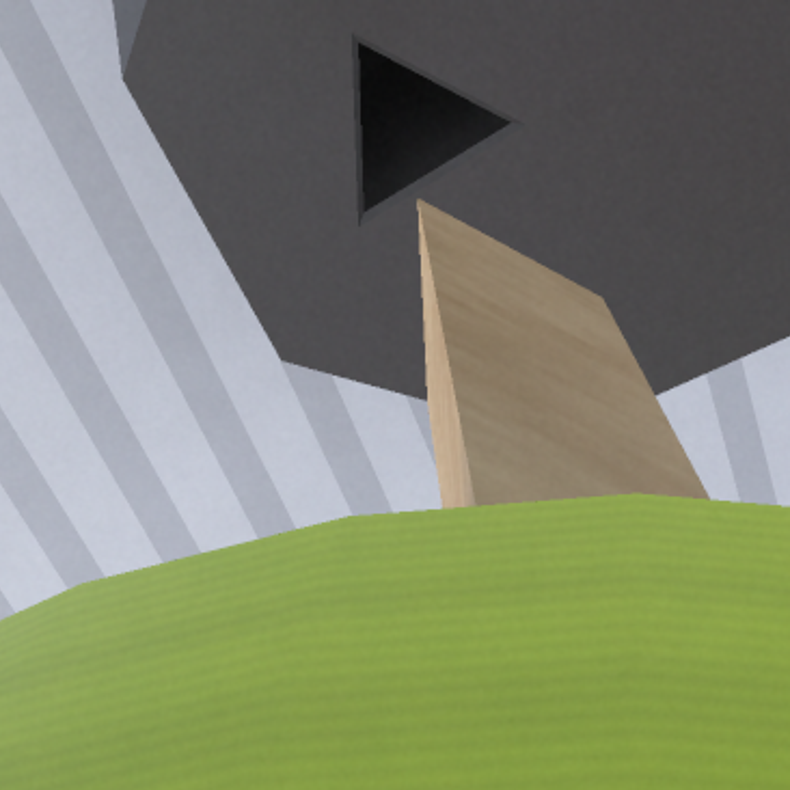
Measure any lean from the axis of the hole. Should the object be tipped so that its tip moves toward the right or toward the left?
Its tip should move toward the left.

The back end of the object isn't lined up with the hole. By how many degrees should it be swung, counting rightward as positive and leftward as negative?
+2°

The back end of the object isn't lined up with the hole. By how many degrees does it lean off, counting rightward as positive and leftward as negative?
-2°

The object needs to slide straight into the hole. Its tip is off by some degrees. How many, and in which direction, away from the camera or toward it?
16 degrees, away from the camera.

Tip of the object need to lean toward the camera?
Yes

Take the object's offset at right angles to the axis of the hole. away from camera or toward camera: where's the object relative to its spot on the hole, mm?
toward camera, 2 mm

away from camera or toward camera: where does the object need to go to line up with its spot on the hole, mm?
away from camera, 2 mm
